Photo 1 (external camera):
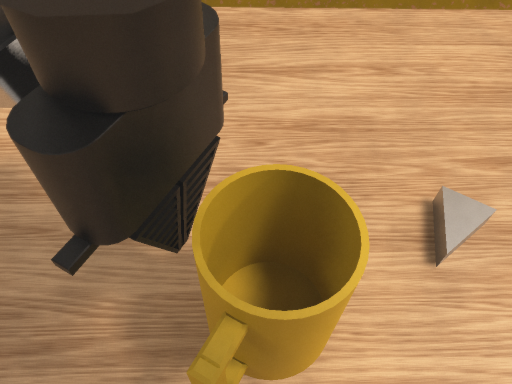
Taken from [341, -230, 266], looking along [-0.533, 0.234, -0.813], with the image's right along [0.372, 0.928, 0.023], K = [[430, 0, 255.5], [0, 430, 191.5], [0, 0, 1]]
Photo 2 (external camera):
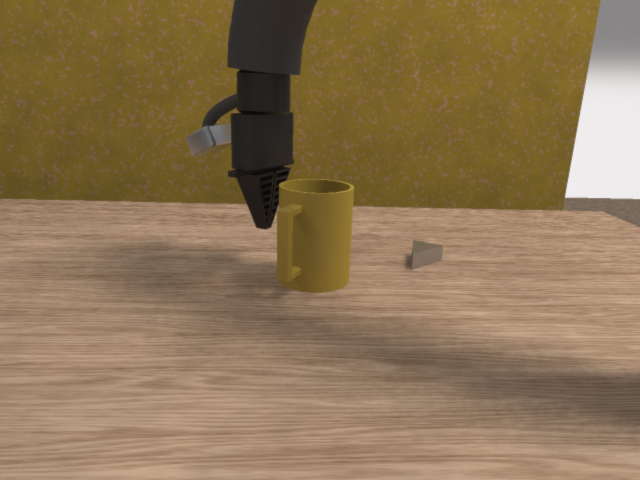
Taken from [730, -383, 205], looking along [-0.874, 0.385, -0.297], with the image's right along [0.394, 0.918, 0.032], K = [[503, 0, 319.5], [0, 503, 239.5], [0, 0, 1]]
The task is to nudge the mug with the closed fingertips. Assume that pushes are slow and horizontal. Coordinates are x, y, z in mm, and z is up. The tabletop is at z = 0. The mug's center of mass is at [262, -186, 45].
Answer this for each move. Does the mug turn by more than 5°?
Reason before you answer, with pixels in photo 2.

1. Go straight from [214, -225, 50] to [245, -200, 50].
Center of mass: [312, 241]
Path: [263, 227] to [294, 233]
The line of the push goes through the center of mass.
That leaves almost no lever to turn it.
Answer: No
